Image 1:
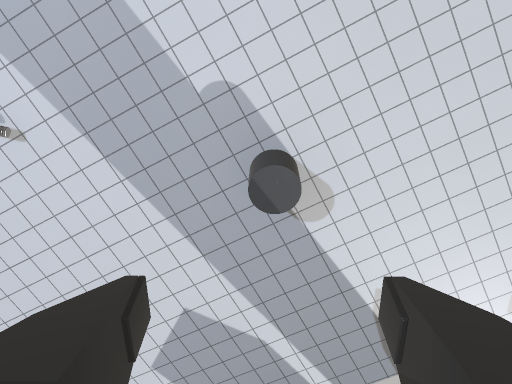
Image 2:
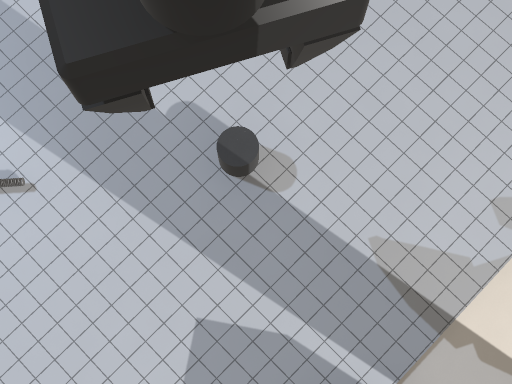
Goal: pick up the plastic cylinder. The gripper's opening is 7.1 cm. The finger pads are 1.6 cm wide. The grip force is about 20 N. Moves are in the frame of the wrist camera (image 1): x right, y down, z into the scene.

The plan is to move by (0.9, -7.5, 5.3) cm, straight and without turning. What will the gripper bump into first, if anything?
Nothing

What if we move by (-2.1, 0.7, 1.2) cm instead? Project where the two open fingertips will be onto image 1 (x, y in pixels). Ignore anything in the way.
(93, 309) and (305, 310)

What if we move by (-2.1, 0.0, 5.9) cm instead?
(133, 264) and (294, 265)

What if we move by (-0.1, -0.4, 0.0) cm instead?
(145, 285) and (377, 285)

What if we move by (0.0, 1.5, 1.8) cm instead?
(161, 327) and (365, 328)
